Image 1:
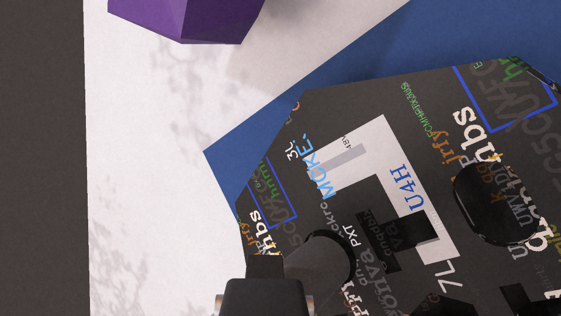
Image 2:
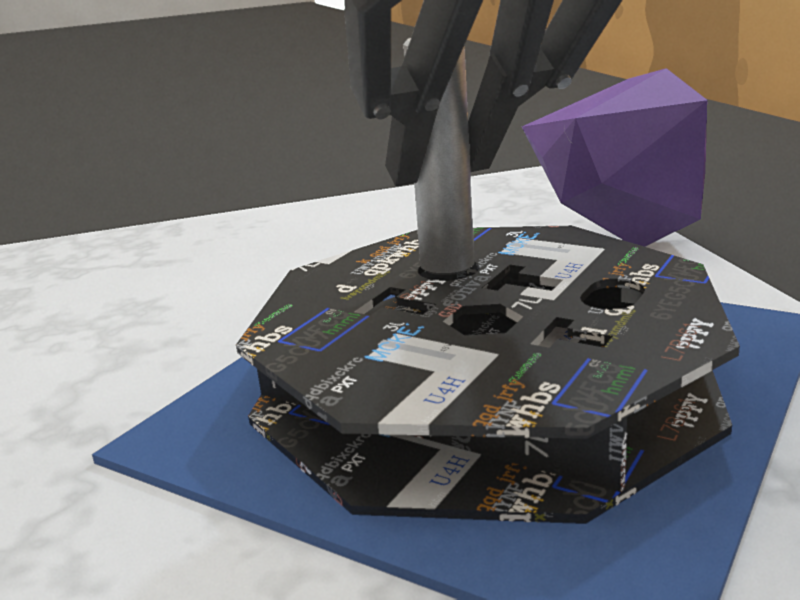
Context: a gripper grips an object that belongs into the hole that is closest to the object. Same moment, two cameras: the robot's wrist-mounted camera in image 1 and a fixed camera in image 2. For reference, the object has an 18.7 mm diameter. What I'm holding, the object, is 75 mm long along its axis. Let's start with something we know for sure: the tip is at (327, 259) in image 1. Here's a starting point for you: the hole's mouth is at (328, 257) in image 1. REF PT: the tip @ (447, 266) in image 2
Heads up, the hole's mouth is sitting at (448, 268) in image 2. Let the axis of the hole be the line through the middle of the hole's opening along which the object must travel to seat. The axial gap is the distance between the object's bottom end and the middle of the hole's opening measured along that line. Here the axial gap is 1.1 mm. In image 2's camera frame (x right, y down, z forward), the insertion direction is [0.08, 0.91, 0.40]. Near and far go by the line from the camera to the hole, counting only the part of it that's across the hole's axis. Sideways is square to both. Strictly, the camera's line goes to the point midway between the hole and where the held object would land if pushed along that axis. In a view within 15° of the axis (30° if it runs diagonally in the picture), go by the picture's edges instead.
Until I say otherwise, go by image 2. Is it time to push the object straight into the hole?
Yes. It's lined up and straight, so guide it straight in.
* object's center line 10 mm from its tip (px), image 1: (313, 272)
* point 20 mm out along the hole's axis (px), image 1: (299, 284)
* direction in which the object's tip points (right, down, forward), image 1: [0.58, -0.21, 0.78]
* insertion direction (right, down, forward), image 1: [0.58, -0.21, 0.79]
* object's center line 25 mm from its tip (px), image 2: (443, 195)
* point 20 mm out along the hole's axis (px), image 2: (445, 213)
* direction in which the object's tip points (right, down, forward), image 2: [0.08, 0.91, 0.40]
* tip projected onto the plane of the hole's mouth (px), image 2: (447, 269)
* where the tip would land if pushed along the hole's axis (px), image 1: (328, 258)
